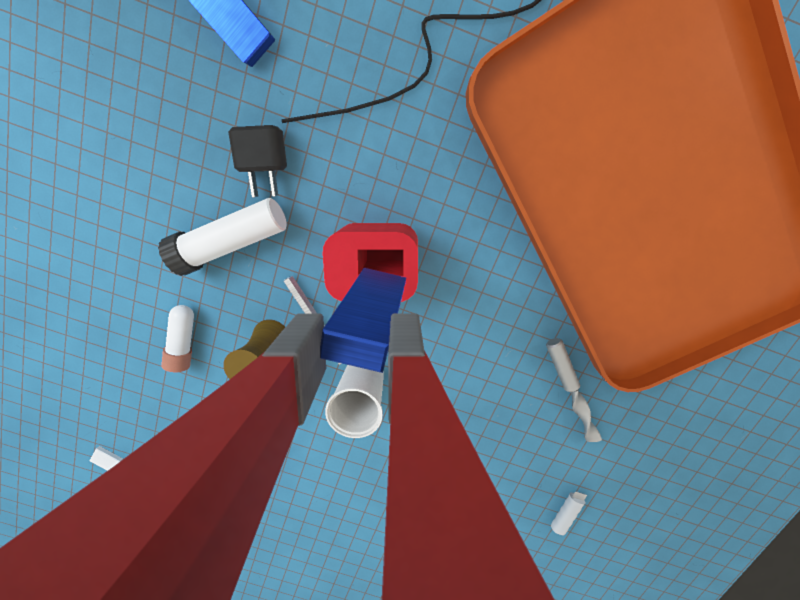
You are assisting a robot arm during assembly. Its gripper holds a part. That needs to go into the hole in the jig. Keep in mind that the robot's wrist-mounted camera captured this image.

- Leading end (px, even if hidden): (383, 282)
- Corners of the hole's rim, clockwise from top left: (357, 249), (403, 249), (403, 276), (358, 275)
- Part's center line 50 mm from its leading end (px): (365, 324)
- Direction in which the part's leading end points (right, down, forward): [0.09, -0.35, 0.93]
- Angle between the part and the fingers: 6.9°
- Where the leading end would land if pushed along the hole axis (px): (387, 268)
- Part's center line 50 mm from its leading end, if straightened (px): (371, 319)
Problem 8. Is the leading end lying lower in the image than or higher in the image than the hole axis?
Lower
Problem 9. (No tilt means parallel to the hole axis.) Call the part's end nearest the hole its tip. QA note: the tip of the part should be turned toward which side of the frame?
Left
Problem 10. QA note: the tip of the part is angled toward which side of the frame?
Right
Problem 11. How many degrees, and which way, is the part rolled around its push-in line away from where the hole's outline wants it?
12.0° clockwise.
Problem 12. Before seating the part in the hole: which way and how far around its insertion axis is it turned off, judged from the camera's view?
clockwise 12.0°
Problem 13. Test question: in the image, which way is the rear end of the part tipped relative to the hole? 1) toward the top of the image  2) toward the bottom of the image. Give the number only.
2
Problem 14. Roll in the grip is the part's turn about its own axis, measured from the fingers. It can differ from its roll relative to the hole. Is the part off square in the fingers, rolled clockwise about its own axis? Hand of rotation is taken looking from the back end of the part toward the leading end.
Yes
